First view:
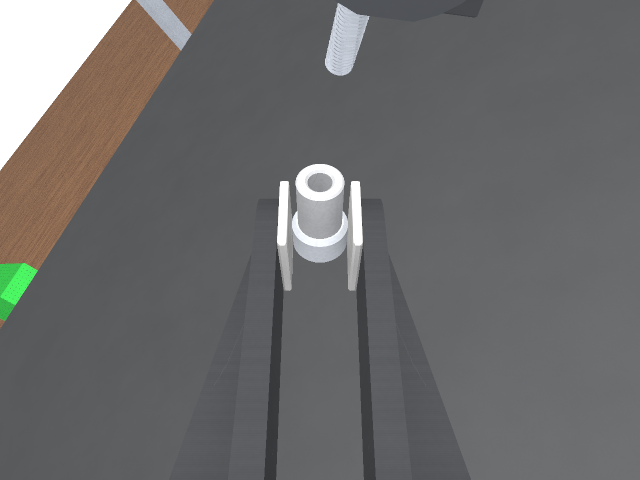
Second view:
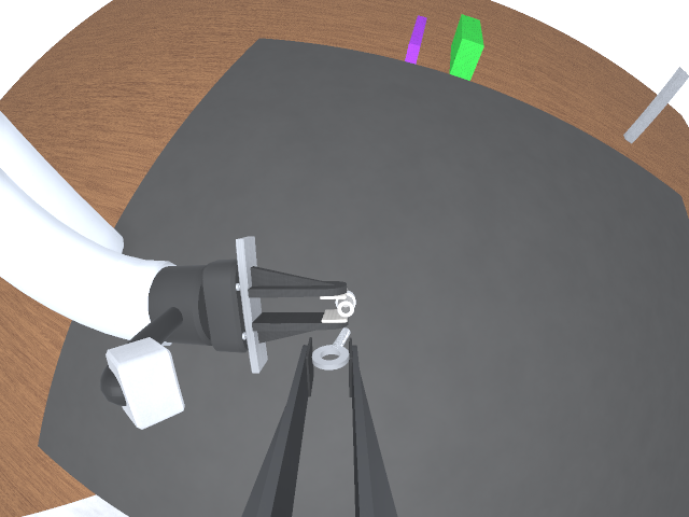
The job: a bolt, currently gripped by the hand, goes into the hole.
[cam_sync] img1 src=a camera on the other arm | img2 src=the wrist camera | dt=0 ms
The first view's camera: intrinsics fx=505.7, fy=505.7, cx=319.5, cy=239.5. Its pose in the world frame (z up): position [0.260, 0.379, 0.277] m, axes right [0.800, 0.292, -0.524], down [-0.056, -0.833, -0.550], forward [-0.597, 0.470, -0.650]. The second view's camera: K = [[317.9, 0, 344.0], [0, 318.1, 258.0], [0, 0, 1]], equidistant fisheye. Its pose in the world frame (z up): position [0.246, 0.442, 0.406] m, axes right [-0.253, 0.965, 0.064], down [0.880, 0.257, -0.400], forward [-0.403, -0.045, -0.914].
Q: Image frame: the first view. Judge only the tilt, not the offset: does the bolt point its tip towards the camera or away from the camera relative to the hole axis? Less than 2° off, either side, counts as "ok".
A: Away
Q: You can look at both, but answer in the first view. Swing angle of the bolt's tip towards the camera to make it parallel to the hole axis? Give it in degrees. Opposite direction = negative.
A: 18
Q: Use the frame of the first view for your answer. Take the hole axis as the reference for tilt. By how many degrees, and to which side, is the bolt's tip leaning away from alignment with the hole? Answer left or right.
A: 8 degrees, left
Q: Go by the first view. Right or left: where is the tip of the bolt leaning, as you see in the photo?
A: left
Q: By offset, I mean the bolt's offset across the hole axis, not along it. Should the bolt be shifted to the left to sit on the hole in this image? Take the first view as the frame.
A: Yes
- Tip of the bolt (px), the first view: (338, 63)
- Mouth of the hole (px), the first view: (320, 180)
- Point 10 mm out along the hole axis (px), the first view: (319, 148)
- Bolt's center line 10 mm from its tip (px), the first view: (350, 23)
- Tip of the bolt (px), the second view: (346, 331)
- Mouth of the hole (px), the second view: (345, 309)
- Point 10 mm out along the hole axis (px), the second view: (345, 314)
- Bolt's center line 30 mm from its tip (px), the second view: (327, 362)
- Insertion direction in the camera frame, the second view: [0.00, -0.14, 0.99]
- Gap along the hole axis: 30 mm
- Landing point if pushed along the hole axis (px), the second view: (345, 314)
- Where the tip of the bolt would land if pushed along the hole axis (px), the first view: (334, 180)
